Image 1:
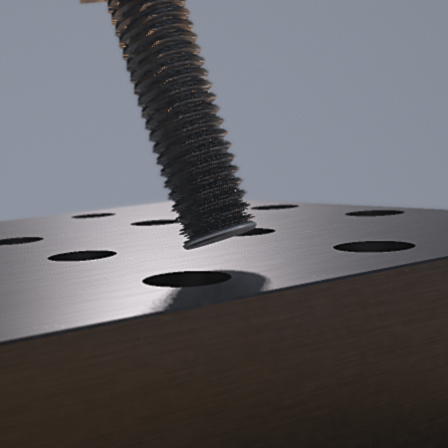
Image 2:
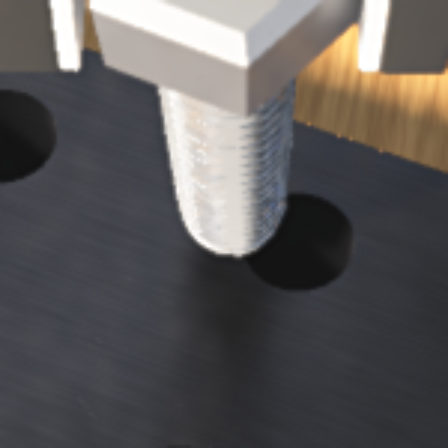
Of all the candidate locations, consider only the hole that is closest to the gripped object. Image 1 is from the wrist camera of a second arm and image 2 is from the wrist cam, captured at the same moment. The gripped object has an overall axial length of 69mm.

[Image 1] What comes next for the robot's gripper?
Tilt the gripped object's top 15 degrees right and 12 degrees closer to the camera, pivoting on its tip. Shift the gripped object 7.1 mm left and 7.5 mm closer to the camera. Then guide it straight in.
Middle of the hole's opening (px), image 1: (186, 278)
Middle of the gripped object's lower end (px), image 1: (220, 238)
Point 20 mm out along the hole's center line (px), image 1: (181, 175)
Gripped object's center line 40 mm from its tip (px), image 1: (161, 52)
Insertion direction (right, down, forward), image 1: [0.07, 0.98, 0.20]
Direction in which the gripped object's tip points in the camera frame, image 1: [0.30, 0.95, -0.03]
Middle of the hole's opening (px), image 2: (298, 241)
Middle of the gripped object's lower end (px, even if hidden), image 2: (232, 201)
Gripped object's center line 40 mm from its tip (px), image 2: (226, 60)
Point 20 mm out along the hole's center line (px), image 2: (308, 143)
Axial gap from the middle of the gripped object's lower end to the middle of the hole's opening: 6.5 mm
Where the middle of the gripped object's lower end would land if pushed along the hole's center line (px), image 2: (232, 231)
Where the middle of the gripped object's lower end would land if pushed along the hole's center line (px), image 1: (221, 270)
